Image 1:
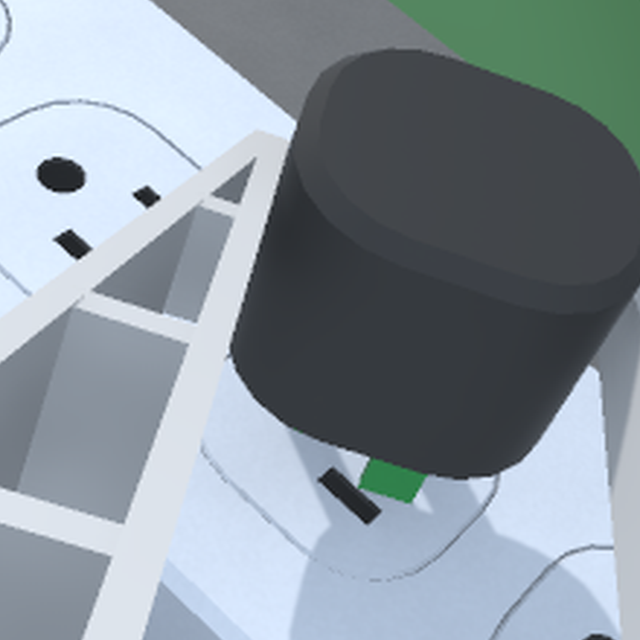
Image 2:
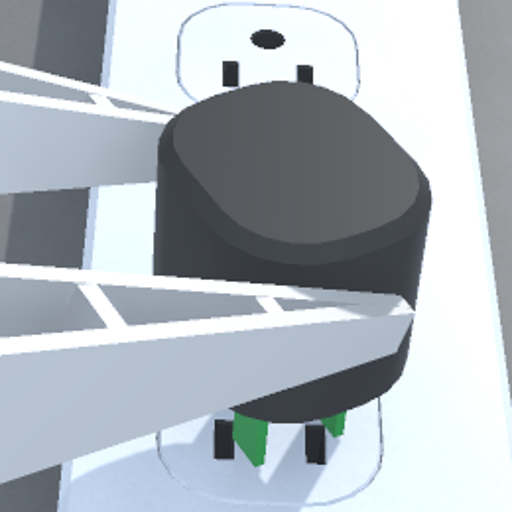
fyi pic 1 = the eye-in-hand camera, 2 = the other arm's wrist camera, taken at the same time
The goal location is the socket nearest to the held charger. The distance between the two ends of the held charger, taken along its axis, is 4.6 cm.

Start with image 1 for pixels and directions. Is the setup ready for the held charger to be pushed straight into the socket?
Not yet. Roll the held charger 30 degrees clockwise, as seen from its upper end. Then push it straight in.
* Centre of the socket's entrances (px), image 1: x=351, y=434
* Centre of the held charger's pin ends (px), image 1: x=351, y=434
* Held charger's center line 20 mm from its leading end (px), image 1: x=404, y=327
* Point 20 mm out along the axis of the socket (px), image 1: x=404, y=328
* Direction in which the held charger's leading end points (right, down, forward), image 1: [-0.33, 0.68, 0.65]
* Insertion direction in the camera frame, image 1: [-0.33, 0.68, 0.65]
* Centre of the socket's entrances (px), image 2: x=269, y=415
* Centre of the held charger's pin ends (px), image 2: x=269, y=414
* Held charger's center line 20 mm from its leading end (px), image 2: x=279, y=309
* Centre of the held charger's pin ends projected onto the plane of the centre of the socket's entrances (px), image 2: x=269, y=415
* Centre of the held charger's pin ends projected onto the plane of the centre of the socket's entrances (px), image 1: x=351, y=434
